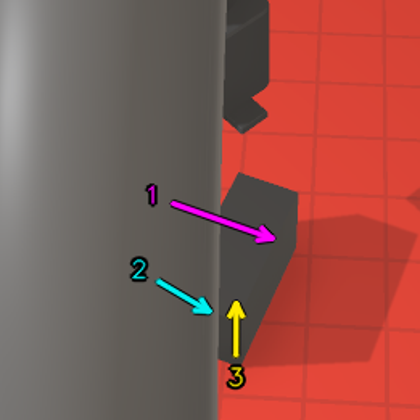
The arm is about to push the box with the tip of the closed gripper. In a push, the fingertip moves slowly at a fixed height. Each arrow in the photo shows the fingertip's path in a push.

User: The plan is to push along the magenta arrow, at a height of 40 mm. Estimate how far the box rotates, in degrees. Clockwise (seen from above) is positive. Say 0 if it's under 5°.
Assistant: 53

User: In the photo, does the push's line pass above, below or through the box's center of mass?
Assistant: Above it

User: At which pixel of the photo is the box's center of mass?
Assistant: (239, 269)

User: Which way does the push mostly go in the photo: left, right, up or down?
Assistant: right
